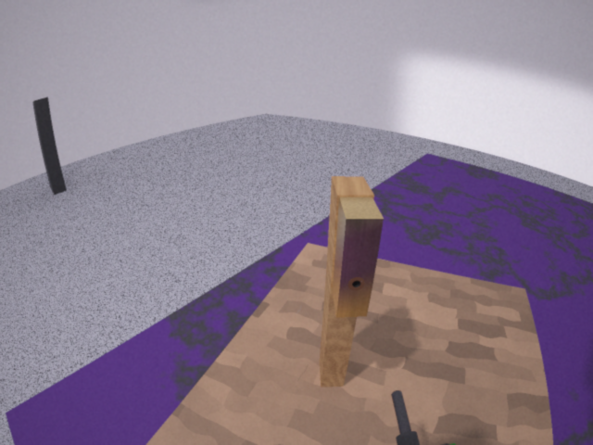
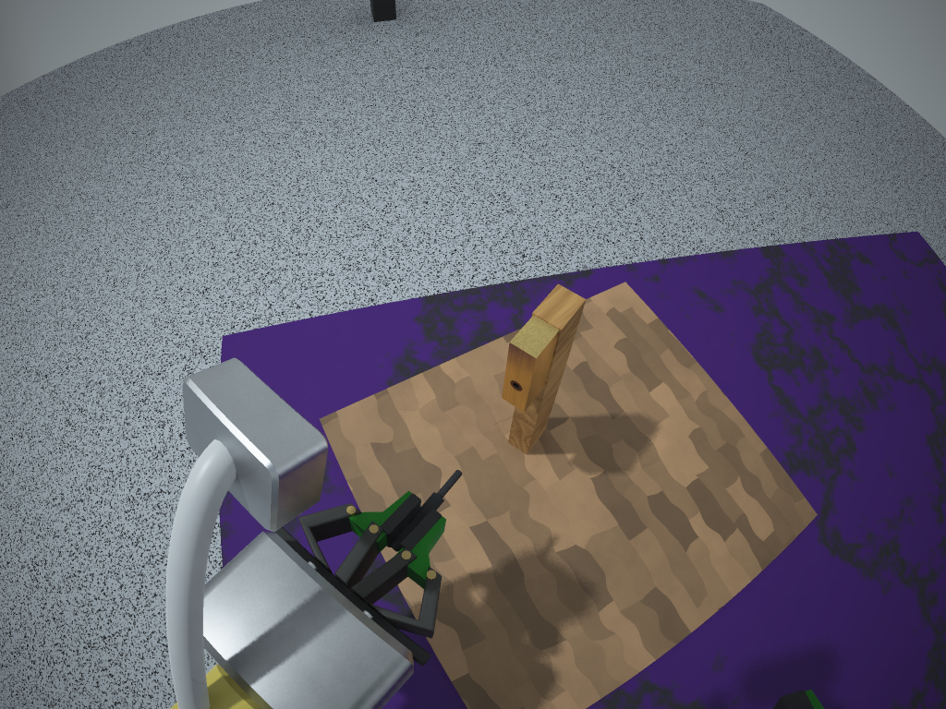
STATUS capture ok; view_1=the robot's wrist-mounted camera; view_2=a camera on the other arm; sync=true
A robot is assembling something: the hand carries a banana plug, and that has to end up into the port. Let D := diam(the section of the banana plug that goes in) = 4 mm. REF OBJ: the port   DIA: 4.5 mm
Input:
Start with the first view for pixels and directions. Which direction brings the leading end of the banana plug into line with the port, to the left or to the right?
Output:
Left
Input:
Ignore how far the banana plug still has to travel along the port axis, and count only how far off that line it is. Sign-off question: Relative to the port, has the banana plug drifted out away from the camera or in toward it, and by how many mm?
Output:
Out away from the camera, 3.8 mm
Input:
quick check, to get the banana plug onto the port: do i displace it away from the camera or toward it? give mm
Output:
toward the camera, 3.8 mm
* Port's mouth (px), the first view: (356, 283)
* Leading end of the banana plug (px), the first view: (396, 392)
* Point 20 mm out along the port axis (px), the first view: (363, 312)
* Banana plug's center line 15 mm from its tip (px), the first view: (404, 427)
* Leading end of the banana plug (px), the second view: (460, 471)
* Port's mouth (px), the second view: (516, 385)
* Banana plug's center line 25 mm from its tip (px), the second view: (430, 506)
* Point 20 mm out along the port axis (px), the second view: (496, 409)
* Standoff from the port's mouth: 61.1 mm
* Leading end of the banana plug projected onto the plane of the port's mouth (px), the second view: (524, 393)
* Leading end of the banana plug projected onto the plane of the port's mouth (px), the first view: (368, 286)
